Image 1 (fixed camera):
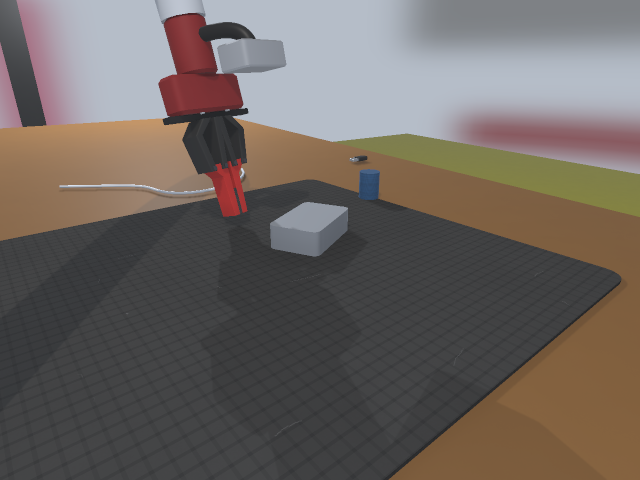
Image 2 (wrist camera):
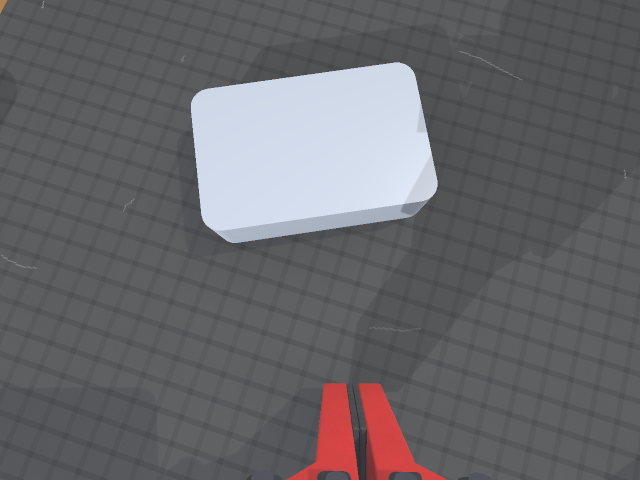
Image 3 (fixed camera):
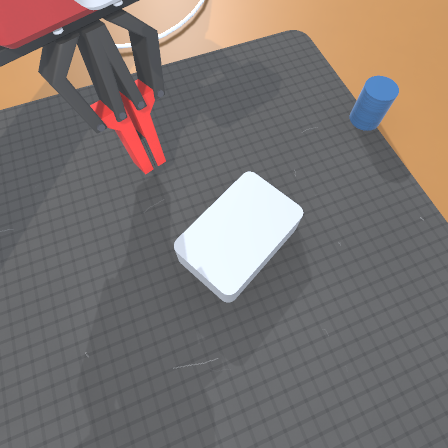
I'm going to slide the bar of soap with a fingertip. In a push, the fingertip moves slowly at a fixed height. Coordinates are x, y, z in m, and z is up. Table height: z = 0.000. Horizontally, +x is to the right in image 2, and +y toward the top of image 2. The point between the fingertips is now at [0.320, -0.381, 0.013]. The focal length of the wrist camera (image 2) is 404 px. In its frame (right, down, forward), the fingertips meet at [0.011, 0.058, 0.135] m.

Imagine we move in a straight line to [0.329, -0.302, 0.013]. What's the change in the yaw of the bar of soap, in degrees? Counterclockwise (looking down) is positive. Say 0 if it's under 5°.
20
